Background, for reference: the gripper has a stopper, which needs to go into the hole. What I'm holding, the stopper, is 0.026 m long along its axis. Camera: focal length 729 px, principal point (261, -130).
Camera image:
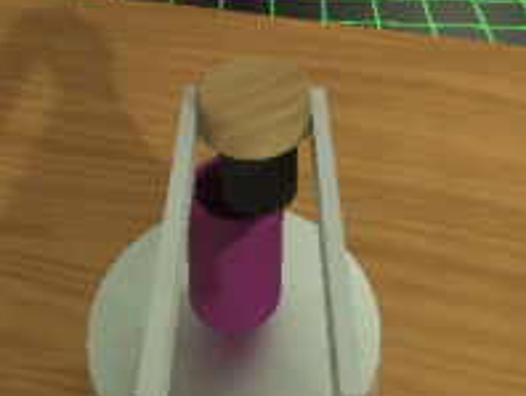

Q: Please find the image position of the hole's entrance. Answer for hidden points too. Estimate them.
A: (235, 188)
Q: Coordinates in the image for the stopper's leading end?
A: (261, 189)
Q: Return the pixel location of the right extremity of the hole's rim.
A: (275, 188)
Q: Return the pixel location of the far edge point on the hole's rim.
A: (236, 159)
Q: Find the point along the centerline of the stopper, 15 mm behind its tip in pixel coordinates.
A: (256, 129)
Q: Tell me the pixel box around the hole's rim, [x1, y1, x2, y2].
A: [194, 159, 275, 219]
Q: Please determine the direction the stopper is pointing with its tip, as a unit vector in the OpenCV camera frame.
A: [0.08, 0.96, 0.28]
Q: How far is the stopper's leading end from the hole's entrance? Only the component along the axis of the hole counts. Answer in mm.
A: 1 mm
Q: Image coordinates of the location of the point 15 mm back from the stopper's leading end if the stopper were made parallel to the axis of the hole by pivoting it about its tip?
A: (263, 132)
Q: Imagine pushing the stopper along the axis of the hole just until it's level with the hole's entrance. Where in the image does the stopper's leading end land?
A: (261, 193)
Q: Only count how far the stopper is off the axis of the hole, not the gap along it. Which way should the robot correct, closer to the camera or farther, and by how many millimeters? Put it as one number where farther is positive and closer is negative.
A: +1 mm
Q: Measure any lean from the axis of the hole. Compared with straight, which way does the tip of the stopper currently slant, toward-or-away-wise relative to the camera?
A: Toward the camera
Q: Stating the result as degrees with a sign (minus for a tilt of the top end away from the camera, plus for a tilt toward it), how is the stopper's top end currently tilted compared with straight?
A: -4°
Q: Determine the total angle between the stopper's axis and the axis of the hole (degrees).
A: 6 degrees
